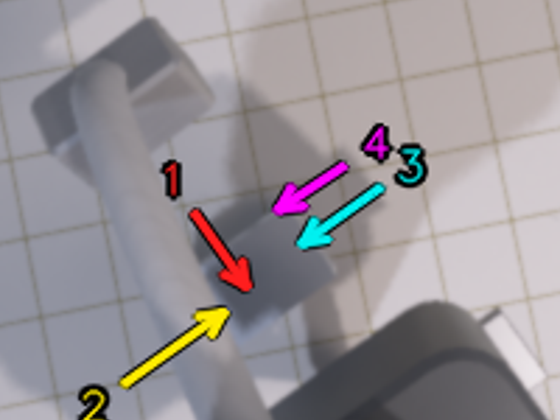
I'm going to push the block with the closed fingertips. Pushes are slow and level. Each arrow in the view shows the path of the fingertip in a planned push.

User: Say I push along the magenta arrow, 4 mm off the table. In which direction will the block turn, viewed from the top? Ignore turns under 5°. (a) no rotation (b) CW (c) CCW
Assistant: c
